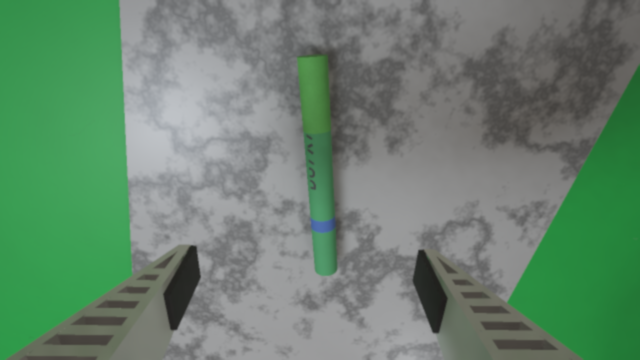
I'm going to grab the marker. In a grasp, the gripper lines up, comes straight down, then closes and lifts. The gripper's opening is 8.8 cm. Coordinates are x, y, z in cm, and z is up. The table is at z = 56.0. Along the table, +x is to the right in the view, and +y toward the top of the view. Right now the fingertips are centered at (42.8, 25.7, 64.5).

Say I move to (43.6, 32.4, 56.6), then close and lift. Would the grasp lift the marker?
Yes.

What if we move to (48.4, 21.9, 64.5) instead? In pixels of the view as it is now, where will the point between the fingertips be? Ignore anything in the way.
(431, 328)

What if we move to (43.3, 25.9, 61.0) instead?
(319, 215)

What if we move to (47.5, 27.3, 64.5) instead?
(429, 228)

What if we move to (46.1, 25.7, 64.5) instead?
(389, 262)

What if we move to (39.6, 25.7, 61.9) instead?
(242, 229)

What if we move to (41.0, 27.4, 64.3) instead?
(260, 224)

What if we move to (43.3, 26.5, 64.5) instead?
(321, 245)

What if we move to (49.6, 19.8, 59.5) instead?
(420, 287)
